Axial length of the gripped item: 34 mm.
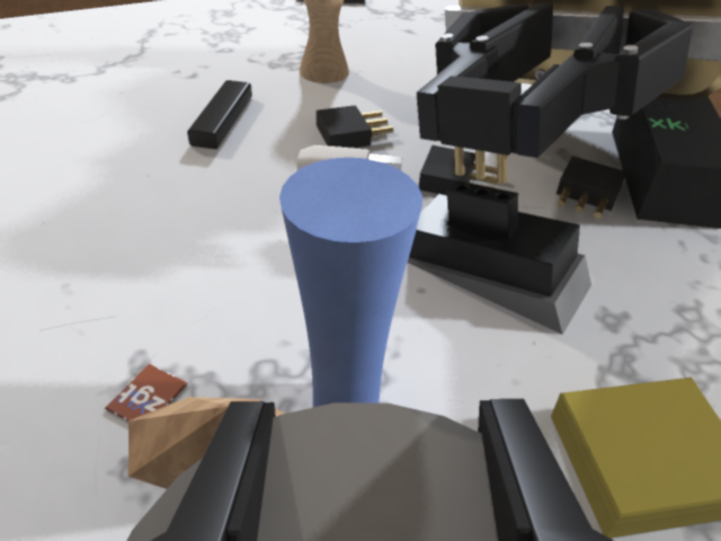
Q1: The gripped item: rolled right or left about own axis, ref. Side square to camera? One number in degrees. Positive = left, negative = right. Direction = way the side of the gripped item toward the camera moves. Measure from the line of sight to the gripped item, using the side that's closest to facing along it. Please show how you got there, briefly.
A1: Across its tip, its midline runs from (456, 172) to (505, 182)
Square to the camera, that would run from (453, 178) to (508, 176)
So it's rolled about 26° left
=> 26
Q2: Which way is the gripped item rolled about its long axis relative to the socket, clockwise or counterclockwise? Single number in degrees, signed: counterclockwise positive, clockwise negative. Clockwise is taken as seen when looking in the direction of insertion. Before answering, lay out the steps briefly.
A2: Across its tip, its midline runs from (456, 172) to (505, 182)
Matched to the socket, that would run from (456, 172) to (505, 182)
So it's rolled about 0°
=> 0
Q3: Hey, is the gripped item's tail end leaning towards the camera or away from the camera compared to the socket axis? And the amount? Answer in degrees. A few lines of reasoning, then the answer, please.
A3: Tip at (480, 177)
30 mm back along its center line: (478, 94)
If it were straight, that would be at (478, 94)
The difference has a component of 0.0 px towards the camera
At about 1.18 px/mm, that's 0.0 / 1.18 = 0.0 mm
Its tail end leans asin(0.0 / 30) = 0° that way
=> 0°
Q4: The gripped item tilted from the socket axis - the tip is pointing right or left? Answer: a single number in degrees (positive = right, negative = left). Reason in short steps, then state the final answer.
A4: Tip at (480, 177)
30 mm back along its center line: (478, 94)
If it were straight, that would be at (478, 94)
The difference has a component of 0.0 px left
At about 3.16 px/mm, that's 0.0 / 3.16 = 0.0 mm
Its tail end leans asin(0.0 / 30) = 0° that way
=> 0
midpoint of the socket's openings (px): (481, 191)
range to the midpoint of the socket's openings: 22.7 cm
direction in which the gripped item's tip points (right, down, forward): [0.12, 0.80, 0.58]
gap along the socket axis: 5.9 mm
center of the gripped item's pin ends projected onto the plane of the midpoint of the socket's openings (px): (480, 192)
